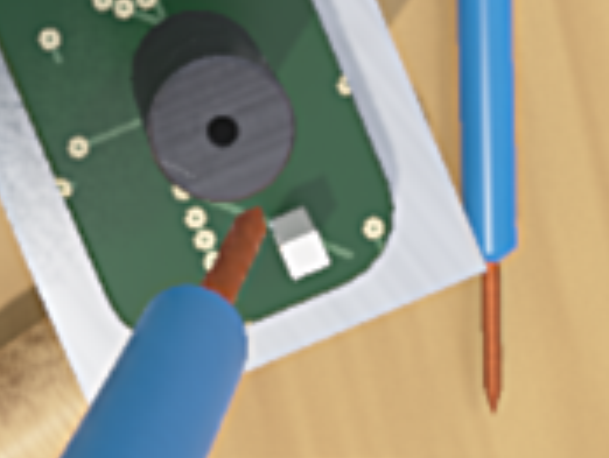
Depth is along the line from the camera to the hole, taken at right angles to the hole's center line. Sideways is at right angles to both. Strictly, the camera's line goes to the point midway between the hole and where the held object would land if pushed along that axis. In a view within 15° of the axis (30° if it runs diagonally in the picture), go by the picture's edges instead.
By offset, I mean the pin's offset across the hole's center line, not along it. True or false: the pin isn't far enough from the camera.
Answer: False
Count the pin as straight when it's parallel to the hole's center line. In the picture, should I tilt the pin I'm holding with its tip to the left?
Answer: Yes
